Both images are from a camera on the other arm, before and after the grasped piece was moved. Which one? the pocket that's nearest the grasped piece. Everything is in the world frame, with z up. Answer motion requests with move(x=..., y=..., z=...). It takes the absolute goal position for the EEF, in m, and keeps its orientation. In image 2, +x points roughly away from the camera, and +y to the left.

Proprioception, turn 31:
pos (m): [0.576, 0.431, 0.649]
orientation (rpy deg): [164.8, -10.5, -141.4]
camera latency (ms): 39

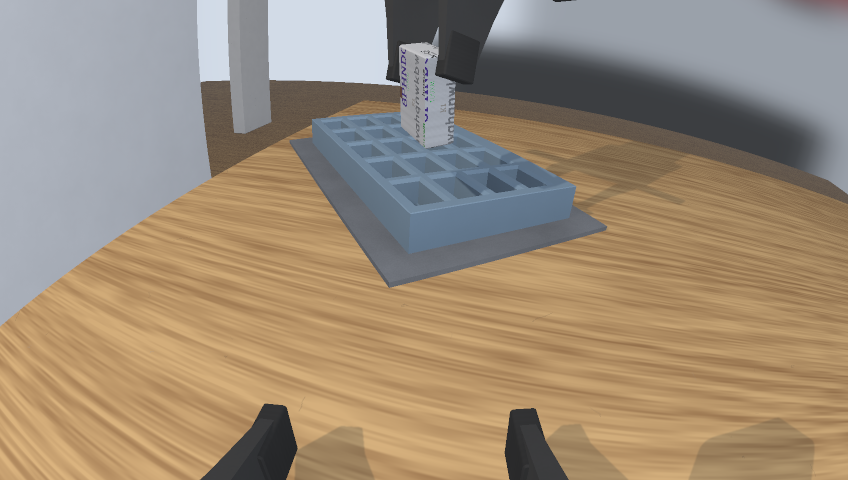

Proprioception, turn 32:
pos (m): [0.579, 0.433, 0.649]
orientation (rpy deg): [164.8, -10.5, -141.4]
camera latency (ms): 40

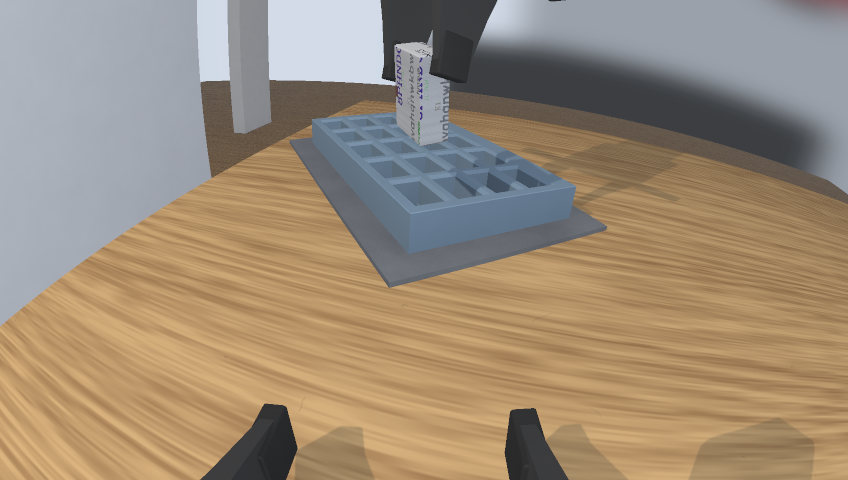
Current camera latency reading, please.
40 ms

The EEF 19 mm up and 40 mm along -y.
move(x=0.579, y=0.393, z=0.668)

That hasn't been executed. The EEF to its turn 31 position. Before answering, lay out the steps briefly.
Now at [0.579, 0.433, 0.649]
Move by [-0.003, -0.002, 0.000]
x: 0.579 - 0.003 = 0.576
y: 0.433 - 0.002 = 0.431
z: 0.649 + 0.000 = 0.649
Final answer: move(x=0.576, y=0.431, z=0.649)
